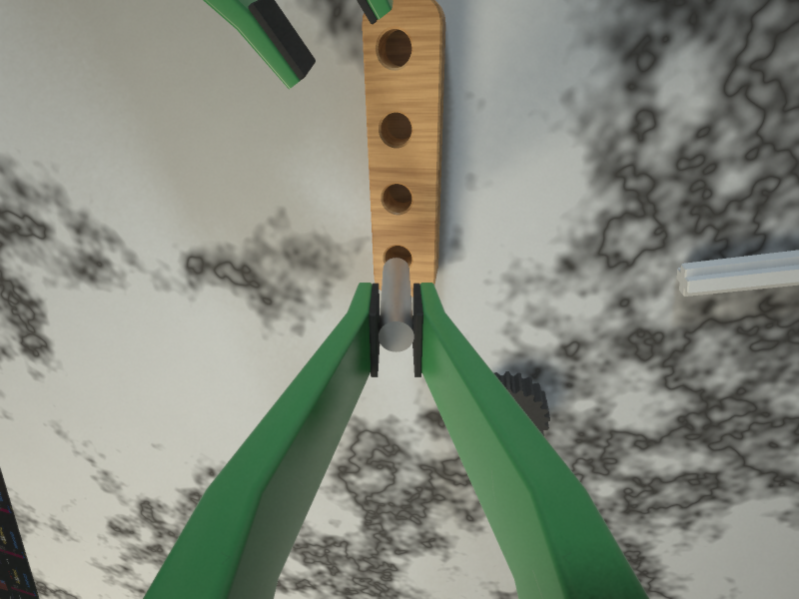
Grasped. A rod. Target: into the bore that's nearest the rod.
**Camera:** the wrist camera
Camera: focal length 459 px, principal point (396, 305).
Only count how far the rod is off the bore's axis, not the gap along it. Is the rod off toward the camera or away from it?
toward
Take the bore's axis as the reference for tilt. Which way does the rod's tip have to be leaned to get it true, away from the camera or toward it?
Toward
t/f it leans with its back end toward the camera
true
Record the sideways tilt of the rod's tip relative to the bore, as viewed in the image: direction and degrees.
Left, 8°
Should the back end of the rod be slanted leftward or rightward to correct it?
It should be slanted leftward.
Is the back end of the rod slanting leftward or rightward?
It slants rightward.
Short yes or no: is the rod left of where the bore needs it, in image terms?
No
